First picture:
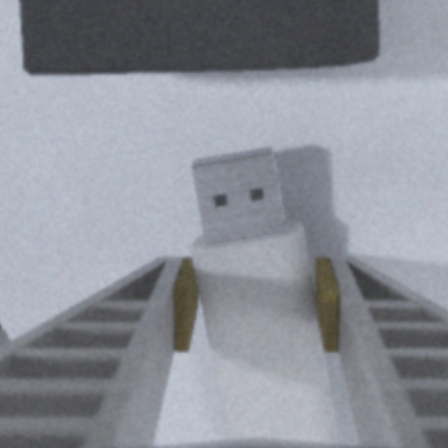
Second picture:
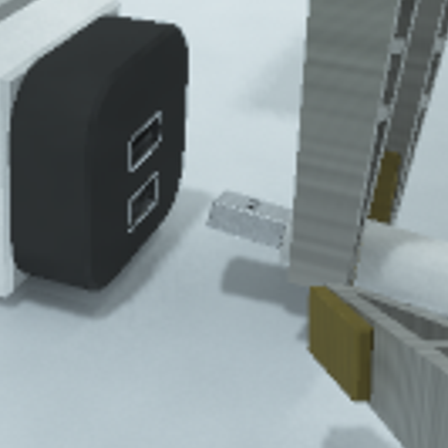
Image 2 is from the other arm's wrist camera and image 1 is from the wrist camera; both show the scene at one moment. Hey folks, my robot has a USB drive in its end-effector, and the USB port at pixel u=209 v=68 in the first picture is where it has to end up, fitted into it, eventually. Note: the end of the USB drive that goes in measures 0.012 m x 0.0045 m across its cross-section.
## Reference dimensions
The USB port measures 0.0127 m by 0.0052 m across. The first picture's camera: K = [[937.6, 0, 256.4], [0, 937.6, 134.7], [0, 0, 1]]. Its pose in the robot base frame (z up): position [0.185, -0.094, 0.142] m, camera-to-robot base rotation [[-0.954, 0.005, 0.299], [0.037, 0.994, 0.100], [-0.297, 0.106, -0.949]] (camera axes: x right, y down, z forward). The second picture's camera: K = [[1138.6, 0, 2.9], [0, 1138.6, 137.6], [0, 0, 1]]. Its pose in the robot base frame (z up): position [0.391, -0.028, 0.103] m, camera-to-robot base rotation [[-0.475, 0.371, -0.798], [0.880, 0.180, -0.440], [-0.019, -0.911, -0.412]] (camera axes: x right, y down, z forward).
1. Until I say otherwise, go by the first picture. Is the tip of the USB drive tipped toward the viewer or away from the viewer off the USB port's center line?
Toward
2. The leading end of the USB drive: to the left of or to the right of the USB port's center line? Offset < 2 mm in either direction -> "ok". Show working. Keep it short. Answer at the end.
Tip at x=232, y=155, USB port at x=209, y=68
Gap along the axis ≈ 13.0 mm
Pushed straight in, it lands at x=228, y=66
Its miss has a component of 18.7 px to the right
Scale that way ≈ 7.23 px/mm
Offset = 18.7 / 7.23 = 2.6 mm
Answer: Right
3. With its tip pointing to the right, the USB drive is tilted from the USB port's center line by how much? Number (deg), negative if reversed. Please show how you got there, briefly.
Tip at x=232, y=155
30 mm back along its center line: x=266, y=346
If it were straight, that would be at x=240, y=357
The difference has a component of 27.4 px to the right
At about 6.69 px/mm, that's 27.4 / 6.69 = 4.1 mm
Its tail end leans asin(4.1 / 30) = 8° that way, so its tip points to the left
Answer: -8
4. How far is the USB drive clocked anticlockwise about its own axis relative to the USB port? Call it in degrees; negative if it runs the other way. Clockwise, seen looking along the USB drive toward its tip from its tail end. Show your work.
Across its tip, its midline runs from x=191, y=162 to x=273, y=148
Matched to the USB port, that would run from x=193, y=159 to x=271, y=152
So it's rolled about 17° clockwise
Answer: -17
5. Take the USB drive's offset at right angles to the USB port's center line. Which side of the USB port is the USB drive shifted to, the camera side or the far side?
The far side, 8.8 mm.
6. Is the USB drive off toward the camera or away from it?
away
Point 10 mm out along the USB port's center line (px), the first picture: x=212, y=142
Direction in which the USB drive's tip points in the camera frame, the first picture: [-0.17, -0.96, -0.21]
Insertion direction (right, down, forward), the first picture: [-0.04, -0.99, -0.10]
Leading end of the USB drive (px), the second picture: x=215, y=207
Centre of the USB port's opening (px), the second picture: x=145, y=141
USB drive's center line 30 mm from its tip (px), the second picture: x=401, y=263
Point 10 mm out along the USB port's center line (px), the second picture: x=202, y=152
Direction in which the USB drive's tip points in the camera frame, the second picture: [-0.91, -0.28, 0.30]
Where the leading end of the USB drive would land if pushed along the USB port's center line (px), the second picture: x=142, y=191
